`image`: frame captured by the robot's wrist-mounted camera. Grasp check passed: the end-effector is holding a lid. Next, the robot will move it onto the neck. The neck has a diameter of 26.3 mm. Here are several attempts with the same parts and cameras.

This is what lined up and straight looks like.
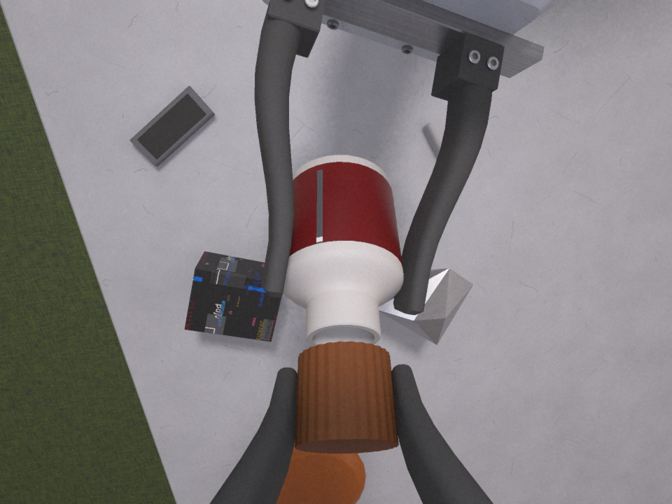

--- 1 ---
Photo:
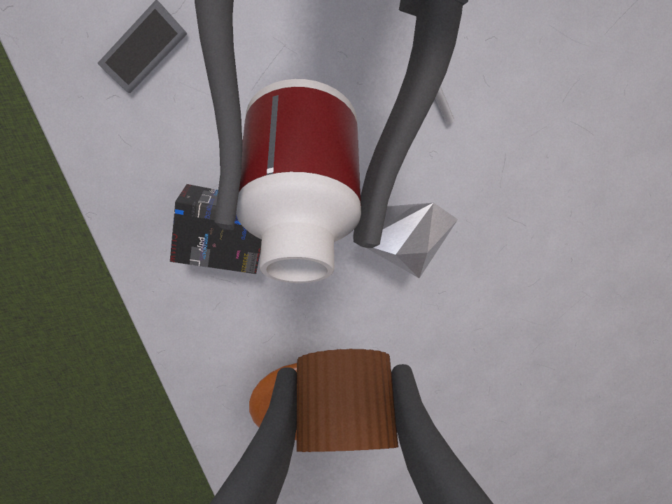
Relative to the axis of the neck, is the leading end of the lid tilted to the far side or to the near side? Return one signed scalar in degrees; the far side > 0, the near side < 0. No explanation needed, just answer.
2
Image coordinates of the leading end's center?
[343, 358]
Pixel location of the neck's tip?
[297, 271]
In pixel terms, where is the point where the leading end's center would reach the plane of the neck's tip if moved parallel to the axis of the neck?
[341, 276]

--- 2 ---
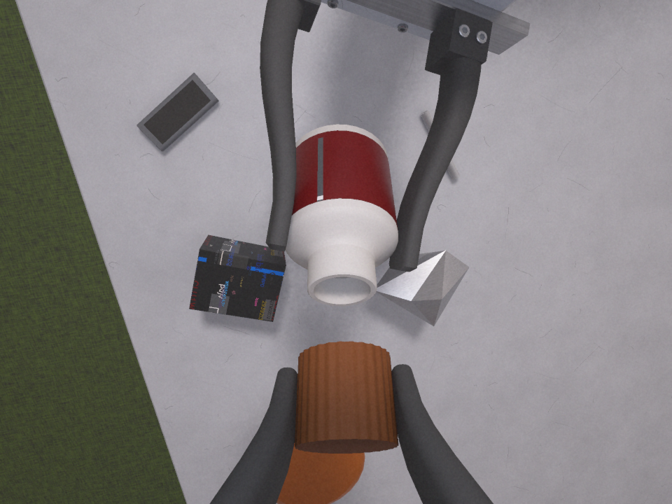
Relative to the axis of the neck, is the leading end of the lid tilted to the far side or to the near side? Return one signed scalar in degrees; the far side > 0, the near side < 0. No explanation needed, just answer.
0
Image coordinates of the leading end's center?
[344, 358]
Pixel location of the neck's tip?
[342, 291]
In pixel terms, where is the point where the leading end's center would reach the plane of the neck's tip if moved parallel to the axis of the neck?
[342, 291]

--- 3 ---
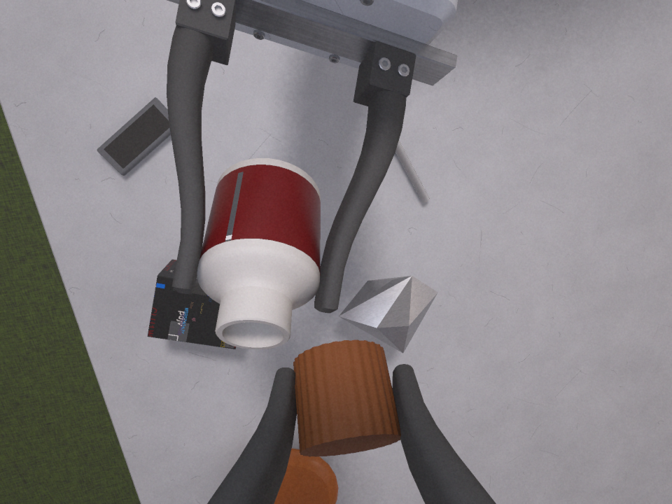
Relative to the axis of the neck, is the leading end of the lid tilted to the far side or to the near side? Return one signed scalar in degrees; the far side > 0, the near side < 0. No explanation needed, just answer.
-1
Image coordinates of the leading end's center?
[339, 358]
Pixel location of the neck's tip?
[253, 335]
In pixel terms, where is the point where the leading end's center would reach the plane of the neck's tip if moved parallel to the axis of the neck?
[338, 332]

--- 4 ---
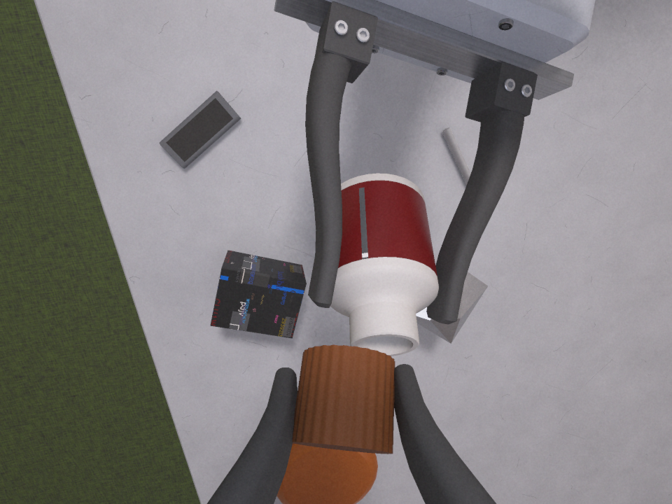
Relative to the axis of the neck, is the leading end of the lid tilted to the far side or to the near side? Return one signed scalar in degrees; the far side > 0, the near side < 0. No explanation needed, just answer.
-3
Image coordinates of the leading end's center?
[348, 358]
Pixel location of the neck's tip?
[384, 346]
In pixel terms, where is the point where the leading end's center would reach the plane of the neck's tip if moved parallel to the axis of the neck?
[348, 332]

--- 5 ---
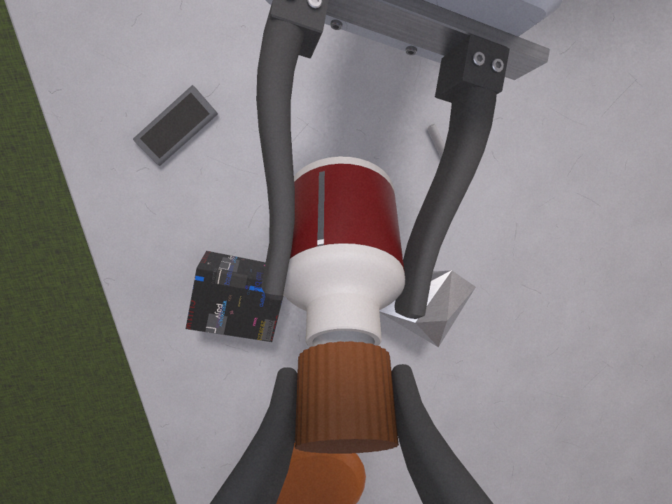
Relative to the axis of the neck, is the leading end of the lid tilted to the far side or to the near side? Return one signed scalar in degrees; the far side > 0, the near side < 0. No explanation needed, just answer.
0
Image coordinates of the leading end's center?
[344, 358]
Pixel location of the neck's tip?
[343, 342]
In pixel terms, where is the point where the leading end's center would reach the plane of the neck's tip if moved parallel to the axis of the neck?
[343, 343]

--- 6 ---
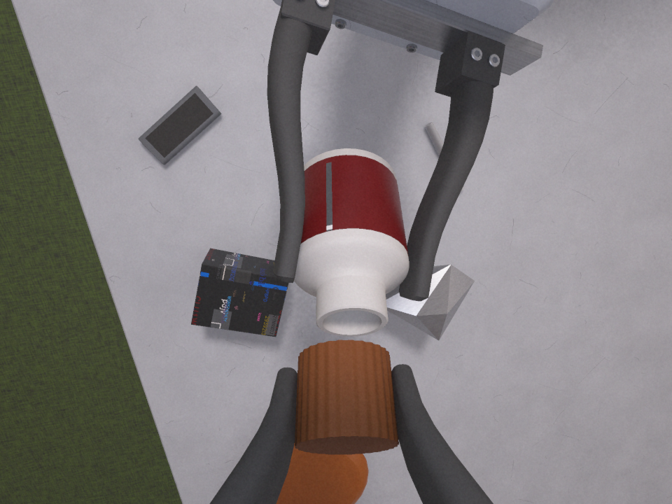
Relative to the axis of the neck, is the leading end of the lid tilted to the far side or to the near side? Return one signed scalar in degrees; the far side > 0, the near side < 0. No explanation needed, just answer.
1
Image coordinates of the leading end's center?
[344, 357]
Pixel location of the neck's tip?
[352, 323]
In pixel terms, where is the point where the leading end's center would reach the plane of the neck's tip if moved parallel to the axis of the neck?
[342, 320]
